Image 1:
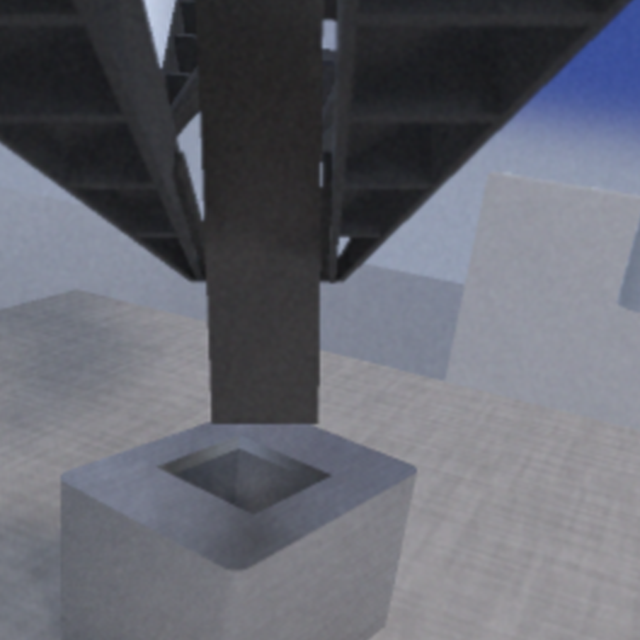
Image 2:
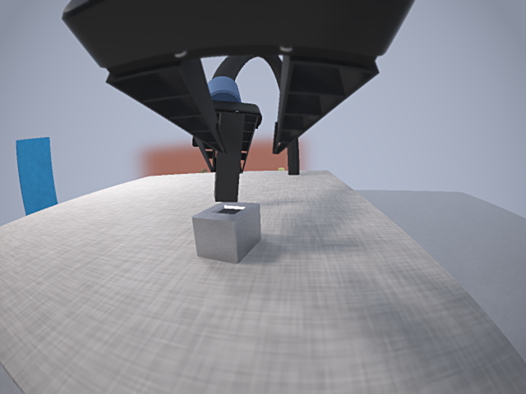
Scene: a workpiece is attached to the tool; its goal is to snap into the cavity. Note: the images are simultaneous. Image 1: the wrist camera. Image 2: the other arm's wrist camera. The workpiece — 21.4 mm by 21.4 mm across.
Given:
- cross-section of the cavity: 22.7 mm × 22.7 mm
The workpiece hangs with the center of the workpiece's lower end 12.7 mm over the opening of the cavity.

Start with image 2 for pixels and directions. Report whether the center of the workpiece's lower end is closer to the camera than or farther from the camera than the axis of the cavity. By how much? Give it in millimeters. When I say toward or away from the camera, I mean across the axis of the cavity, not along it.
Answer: 5.2 mm closer
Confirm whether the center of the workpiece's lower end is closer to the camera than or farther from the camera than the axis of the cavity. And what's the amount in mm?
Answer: 5.2 mm closer
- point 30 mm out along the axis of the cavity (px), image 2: (226, 180)
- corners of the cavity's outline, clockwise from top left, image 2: (213, 212), (224, 206), (243, 207), (233, 213)
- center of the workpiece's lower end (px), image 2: (225, 198)
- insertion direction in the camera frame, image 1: [-0.12, 0.89, 0.43]
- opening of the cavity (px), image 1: (245, 471)
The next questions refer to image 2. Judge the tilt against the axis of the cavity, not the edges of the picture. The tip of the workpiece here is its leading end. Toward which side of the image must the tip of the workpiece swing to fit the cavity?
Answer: Right
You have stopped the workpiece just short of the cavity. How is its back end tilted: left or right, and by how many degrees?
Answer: Right, 7°
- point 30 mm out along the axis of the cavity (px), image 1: (259, 334)
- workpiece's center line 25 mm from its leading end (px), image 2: (226, 174)
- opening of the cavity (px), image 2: (228, 209)
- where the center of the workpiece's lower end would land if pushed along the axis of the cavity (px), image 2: (226, 211)
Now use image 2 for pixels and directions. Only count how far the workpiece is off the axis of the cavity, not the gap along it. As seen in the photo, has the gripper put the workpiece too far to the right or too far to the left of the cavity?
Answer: It has put it too far to the left.
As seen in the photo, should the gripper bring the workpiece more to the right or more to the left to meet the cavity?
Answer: It should bring it more to the right.
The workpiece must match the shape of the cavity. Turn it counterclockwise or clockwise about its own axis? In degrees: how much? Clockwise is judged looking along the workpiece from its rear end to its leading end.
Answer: 36° clockwise
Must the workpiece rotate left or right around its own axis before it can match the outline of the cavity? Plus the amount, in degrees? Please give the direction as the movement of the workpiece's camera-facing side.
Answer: 36° left
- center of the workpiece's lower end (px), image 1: (268, 408)
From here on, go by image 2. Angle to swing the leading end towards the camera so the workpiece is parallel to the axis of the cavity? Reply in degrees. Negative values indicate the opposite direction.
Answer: +4
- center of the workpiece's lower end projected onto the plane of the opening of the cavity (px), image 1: (262, 463)
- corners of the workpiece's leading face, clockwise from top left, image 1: (222, 394), (318, 395), (318, 424), (211, 423)
